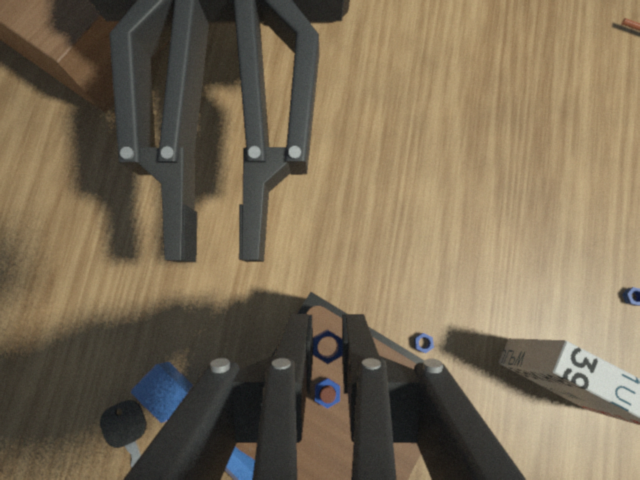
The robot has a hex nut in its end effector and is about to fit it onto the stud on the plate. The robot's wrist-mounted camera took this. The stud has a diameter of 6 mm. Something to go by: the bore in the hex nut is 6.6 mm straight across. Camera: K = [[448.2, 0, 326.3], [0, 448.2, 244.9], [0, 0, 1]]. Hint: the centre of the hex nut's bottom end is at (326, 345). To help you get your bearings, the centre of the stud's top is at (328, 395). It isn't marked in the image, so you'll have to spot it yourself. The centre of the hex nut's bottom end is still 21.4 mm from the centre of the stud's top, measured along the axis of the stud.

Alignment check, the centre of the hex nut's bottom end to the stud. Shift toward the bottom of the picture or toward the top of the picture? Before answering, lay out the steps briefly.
Leading end at (326, 345), stud at (328, 395)
Gap along the axis ≈ 21.4 mm
Pushed straight on, it lands at (324, 343)
Its miss has a component of 51.8 px toward the top of the picture
Scale that way ≈ 2.71 px/mm
Offset = 51.8 / 2.71 = 19.1 mm
So: Down
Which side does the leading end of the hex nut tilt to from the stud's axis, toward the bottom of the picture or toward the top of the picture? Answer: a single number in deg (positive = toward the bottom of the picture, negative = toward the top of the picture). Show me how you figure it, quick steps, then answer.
Leading end at (326, 345)
10 mm back along its center line: (329, 349)
If it were straight, that would be at (327, 346)
The difference has a component of 2.5 px toward the bottom of the picture
At about 3.24 px/mm, that's 2.5 / 3.24 = 0.8 mm
Its rear end leans asin(0.8 / 10) = 5° that way, so its leading end points toward the top of the picture
So: -5
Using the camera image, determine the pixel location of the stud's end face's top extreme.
(328, 387)
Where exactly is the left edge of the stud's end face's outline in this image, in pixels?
(320, 395)
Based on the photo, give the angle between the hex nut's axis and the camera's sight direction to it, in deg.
8 degrees
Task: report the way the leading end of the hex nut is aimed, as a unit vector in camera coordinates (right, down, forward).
[-0.09, 0.11, 0.99]
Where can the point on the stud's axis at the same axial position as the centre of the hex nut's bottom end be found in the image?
(330, 404)
